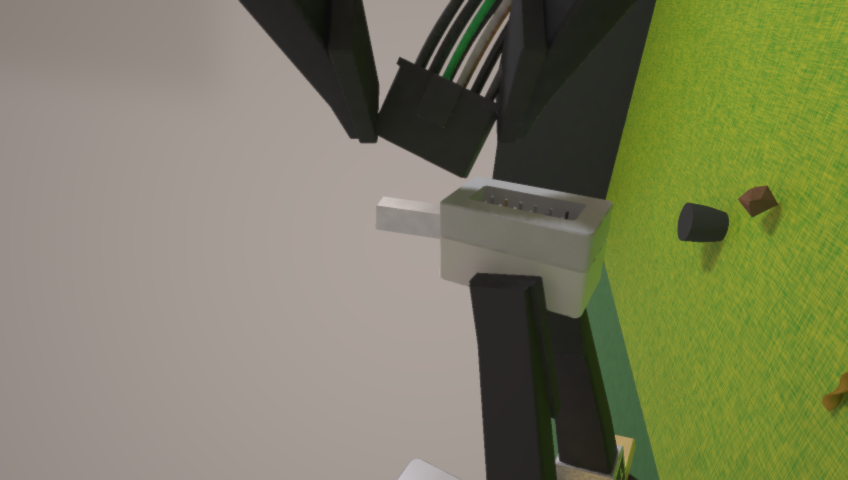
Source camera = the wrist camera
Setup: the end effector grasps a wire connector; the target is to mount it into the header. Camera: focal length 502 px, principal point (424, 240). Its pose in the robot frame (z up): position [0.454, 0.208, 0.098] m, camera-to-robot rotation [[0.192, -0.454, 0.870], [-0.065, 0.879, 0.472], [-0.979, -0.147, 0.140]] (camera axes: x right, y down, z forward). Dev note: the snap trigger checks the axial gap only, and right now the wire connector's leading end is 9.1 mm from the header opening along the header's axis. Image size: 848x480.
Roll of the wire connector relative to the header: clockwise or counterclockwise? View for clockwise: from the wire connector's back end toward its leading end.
counterclockwise
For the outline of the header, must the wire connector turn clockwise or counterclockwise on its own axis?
clockwise
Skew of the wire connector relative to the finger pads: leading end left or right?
left
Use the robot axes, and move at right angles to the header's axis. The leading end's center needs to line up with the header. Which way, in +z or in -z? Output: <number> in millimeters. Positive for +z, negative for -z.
-29.7
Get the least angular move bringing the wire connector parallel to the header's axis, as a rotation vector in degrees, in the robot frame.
[-24, -1, -19]
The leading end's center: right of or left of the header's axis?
left
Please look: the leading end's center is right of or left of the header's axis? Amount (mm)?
left, 29.1 mm
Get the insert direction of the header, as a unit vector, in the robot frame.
[0.00, 1.00, -0.08]
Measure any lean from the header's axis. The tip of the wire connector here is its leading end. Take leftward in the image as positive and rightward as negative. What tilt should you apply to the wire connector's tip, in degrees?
-25°
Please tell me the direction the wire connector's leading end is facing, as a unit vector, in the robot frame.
[-0.31, 0.89, 0.32]
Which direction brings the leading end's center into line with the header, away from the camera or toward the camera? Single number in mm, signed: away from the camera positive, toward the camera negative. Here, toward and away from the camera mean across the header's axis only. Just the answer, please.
-8.7
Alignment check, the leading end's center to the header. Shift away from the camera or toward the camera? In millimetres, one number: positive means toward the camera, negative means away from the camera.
8.7
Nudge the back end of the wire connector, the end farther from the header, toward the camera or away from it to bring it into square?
Toward the camera
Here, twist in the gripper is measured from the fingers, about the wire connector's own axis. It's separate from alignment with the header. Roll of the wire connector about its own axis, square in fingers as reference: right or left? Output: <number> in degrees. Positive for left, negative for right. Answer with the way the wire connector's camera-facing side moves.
12
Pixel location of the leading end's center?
(419, 155)
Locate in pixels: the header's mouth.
(526, 201)
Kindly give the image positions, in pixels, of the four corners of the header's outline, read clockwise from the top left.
(467, 198), (484, 185), (587, 204), (574, 221)
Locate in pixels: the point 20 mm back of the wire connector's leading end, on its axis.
(451, 87)
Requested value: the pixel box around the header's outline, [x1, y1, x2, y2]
[467, 185, 587, 221]
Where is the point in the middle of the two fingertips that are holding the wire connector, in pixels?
(437, 113)
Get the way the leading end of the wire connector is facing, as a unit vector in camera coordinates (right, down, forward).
[-0.44, 0.88, 0.20]
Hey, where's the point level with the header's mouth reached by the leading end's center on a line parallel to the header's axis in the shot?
(419, 186)
